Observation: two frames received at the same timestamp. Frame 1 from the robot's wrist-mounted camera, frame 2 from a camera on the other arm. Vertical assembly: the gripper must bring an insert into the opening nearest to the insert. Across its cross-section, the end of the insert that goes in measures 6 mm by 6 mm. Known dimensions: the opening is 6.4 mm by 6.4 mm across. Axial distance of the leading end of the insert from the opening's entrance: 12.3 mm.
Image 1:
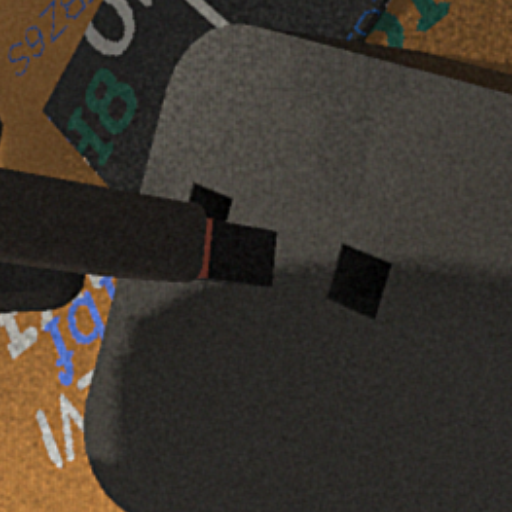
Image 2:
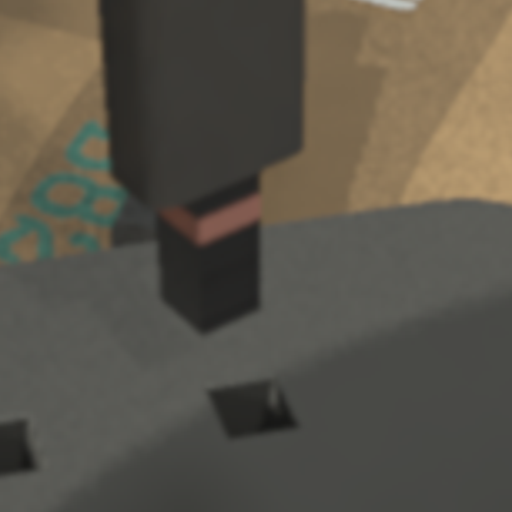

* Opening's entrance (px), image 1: (358, 281)
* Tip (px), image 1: (253, 258)
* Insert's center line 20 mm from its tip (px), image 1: (113, 235)
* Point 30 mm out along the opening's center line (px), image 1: (165, 280)
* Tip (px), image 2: (210, 306)
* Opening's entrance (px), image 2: (251, 406)
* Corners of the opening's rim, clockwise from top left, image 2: (205, 387), (273, 376), (299, 427), (228, 438)
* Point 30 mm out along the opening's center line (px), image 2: (288, 135)
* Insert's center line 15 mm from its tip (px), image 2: (206, 158)
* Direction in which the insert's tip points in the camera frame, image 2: [0.14, 0.80, 0.58]
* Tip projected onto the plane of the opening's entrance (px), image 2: (199, 407)
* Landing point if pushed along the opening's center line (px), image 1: (327, 259)
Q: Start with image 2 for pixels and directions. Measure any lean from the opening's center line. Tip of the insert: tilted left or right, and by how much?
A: Right by 5.8°
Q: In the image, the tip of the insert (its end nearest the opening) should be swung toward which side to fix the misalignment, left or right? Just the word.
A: left
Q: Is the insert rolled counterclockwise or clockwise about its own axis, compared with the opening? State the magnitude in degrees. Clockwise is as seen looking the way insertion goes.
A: 17.6 degrees counterclockwise
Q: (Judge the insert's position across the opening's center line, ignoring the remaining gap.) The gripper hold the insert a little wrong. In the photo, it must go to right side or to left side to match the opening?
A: Right side
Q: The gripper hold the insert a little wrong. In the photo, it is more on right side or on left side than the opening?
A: Left side
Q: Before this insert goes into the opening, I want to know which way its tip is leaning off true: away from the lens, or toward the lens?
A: Toward the lens
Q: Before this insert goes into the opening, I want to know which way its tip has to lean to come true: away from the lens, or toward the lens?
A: Away from the lens
